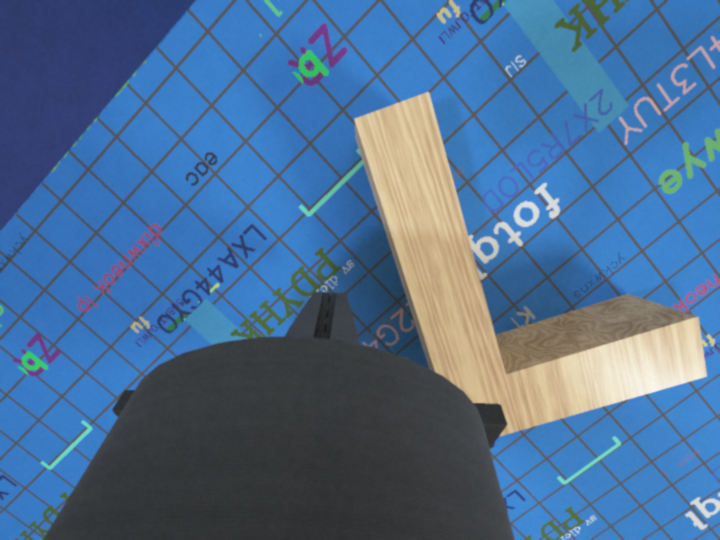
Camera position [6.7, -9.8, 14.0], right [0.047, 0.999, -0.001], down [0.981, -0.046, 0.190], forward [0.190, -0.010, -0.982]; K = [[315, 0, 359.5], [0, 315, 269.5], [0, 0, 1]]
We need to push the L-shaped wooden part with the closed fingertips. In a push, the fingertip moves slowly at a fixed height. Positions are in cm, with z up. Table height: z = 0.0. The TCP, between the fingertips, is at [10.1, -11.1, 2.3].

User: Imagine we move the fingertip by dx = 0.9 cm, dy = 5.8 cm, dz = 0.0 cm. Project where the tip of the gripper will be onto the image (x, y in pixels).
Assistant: [481, 314]

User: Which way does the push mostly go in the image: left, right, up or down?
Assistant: right

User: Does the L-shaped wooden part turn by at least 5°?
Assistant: No.
